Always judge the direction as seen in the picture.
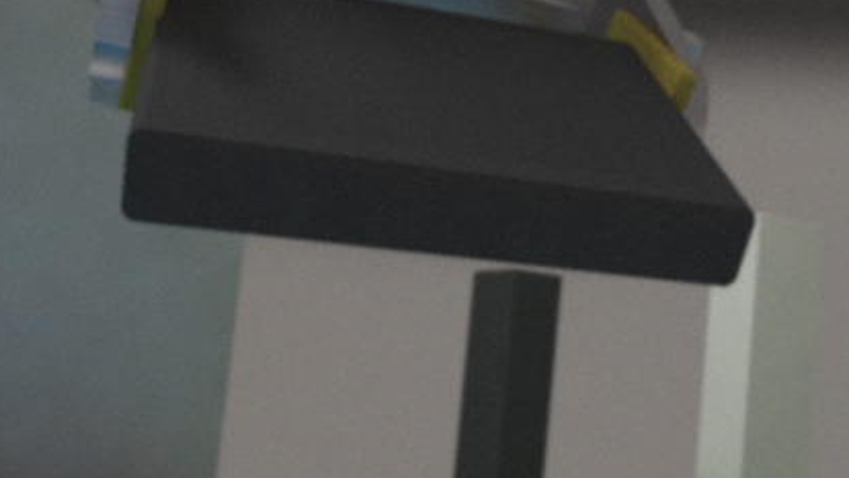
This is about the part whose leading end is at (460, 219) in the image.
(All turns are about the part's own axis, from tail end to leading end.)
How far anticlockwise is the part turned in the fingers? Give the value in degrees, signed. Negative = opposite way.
6
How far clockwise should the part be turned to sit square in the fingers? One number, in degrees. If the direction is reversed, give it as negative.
6
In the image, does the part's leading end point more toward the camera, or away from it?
toward
